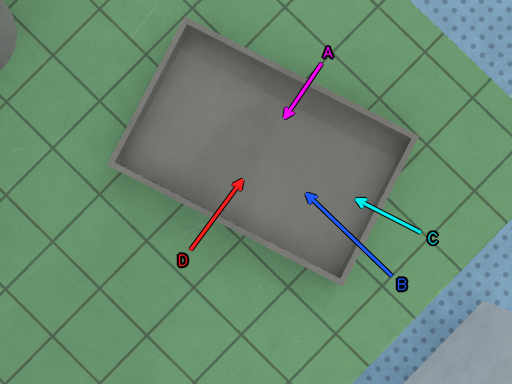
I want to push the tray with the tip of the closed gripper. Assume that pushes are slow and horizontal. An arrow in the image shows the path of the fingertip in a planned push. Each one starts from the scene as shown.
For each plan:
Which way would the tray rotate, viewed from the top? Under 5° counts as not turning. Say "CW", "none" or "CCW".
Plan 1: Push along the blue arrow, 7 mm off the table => none
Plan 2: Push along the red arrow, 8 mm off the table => none
